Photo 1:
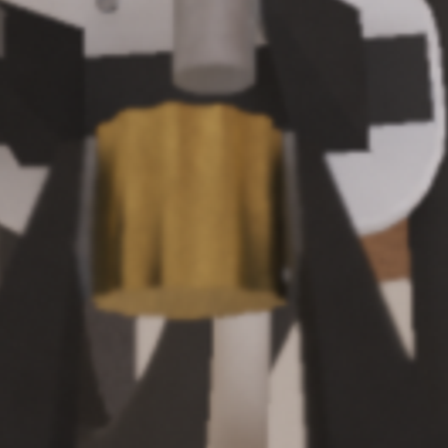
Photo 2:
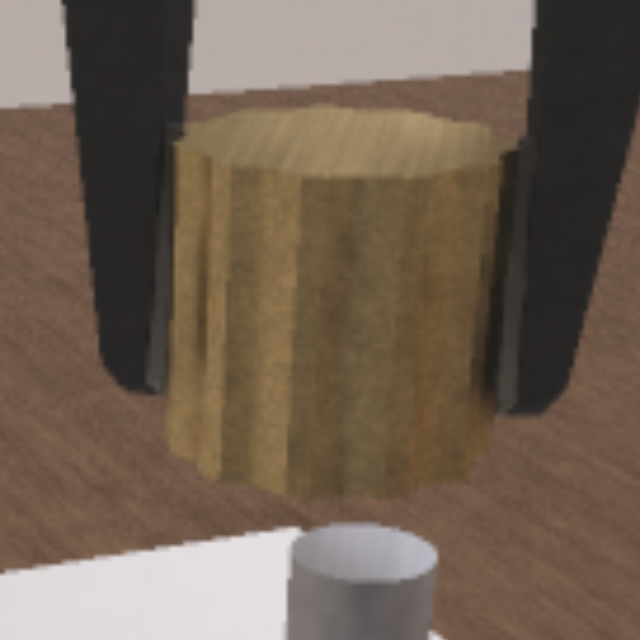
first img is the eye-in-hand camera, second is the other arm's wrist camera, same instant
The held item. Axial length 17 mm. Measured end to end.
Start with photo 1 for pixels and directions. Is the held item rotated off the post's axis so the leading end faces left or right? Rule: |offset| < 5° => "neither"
neither
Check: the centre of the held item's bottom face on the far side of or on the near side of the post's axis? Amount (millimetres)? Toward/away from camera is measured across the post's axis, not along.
0.8 mm to the near side
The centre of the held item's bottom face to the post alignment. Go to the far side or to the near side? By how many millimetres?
0.8 mm to the far side
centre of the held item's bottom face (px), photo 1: (188, 135)
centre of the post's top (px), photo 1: (214, 79)
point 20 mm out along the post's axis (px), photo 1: (215, 269)
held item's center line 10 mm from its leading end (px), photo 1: (188, 232)
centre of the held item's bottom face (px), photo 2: (325, 440)
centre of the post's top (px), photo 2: (363, 552)
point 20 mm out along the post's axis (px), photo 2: (387, 211)
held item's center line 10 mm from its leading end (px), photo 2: (335, 270)
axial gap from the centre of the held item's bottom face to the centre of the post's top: 6.5 mm
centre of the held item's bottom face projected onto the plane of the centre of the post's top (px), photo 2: (319, 543)
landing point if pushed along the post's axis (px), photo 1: (189, 76)
